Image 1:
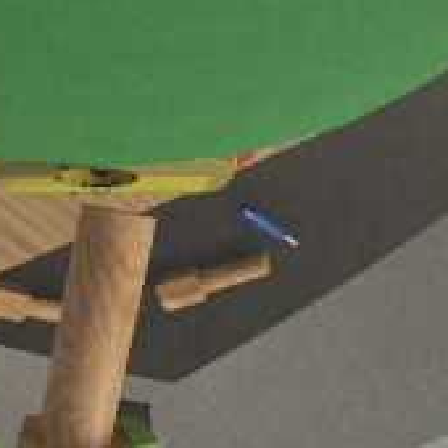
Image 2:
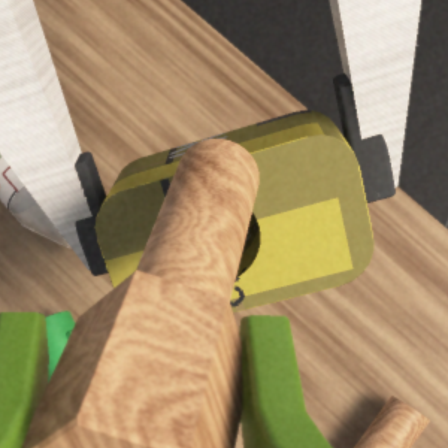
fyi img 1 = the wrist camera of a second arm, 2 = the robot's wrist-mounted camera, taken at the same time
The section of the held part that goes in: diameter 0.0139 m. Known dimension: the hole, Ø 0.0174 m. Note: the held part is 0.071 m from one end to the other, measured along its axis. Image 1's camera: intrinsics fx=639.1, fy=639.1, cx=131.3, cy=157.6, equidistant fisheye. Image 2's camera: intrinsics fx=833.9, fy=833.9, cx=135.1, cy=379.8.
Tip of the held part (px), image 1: [118, 211]
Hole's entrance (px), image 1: [96, 178]
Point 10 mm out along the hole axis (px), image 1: [96, 227]
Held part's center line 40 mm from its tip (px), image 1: [77, 416]
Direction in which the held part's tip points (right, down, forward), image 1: [0.20, -0.98, 0.05]
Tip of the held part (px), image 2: [217, 177]
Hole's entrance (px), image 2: [213, 239]
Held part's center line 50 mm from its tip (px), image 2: [154, 372]
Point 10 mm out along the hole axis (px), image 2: [211, 255]
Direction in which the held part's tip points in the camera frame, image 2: [0.23, -0.66, 0.72]
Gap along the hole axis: 0.009 m
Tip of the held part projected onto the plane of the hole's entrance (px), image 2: [218, 165]
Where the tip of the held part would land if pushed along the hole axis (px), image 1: [118, 162]
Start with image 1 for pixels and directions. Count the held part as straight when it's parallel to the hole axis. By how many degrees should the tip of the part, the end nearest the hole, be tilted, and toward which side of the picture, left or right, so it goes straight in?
12° to the left
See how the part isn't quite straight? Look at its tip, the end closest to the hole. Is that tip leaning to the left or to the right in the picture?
Right
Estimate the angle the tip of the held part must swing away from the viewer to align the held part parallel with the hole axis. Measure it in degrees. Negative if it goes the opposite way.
13
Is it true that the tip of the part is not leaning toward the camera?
No
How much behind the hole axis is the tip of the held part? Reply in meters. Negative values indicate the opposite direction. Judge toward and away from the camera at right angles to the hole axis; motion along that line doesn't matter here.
-0.013
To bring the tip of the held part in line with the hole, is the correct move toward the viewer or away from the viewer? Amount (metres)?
Away, 0.013 m
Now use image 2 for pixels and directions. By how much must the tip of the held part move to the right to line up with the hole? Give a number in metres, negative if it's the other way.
0.000
